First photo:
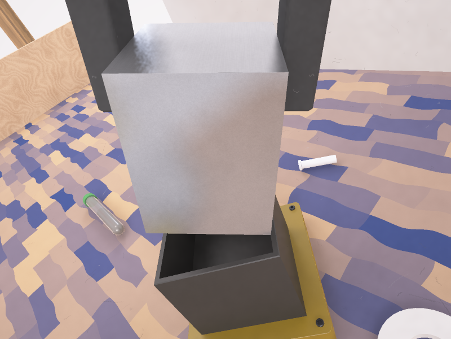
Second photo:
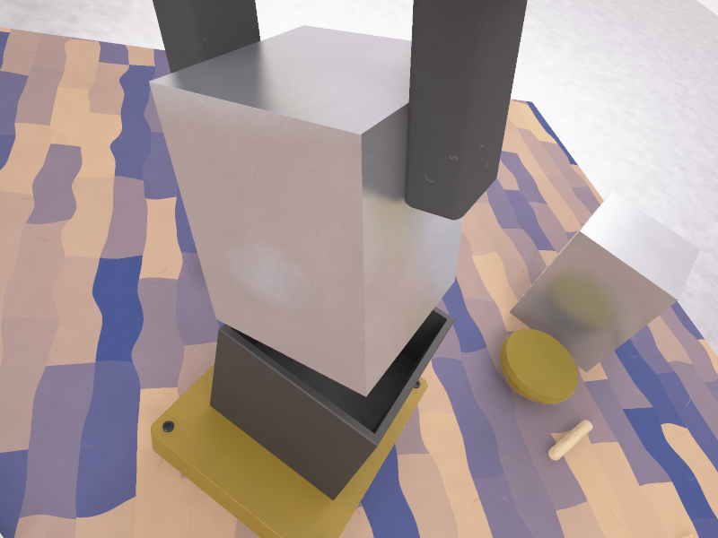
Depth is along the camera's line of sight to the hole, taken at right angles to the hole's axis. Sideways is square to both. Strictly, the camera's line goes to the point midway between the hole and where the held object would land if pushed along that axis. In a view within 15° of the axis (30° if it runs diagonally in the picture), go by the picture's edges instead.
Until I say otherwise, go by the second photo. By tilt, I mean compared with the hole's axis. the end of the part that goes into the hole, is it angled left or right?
right

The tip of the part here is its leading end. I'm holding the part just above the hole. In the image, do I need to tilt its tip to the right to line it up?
No

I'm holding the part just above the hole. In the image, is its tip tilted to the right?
Yes

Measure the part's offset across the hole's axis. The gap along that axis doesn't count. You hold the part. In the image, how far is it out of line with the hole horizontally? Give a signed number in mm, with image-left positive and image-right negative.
+5.7 mm

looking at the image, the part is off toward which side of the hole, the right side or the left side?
the left side

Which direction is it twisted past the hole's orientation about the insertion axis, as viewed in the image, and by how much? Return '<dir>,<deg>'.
clockwise,2.6

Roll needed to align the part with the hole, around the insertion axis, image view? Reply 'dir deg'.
ccw 2.6

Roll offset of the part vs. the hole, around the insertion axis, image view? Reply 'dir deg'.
cw 2.6

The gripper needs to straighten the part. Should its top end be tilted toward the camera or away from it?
toward

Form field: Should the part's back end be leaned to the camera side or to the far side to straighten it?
The back end should be leaned 5.0° to the camera side.

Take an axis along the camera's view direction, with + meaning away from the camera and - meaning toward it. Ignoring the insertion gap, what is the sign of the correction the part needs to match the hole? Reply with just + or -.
+
